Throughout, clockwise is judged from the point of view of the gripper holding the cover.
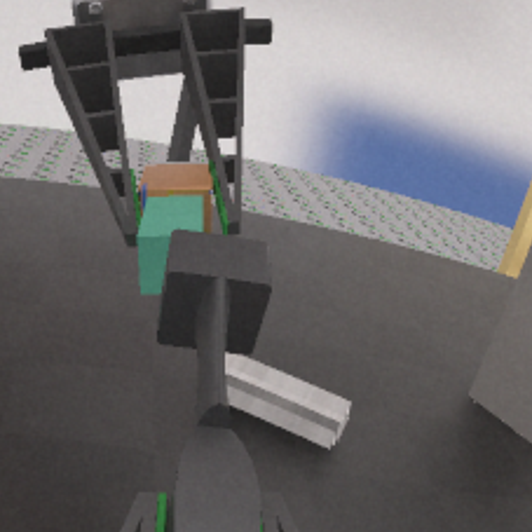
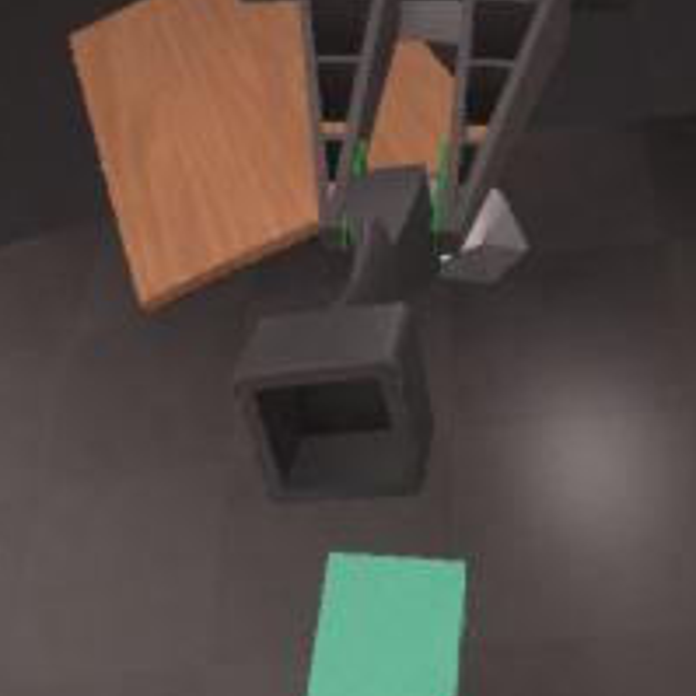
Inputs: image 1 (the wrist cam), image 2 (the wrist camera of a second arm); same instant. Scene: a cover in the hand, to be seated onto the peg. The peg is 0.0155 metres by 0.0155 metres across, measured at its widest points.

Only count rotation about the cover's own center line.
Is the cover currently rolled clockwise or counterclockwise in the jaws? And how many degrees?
clockwise, 10 deg
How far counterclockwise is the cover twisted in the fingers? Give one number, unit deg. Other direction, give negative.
-10
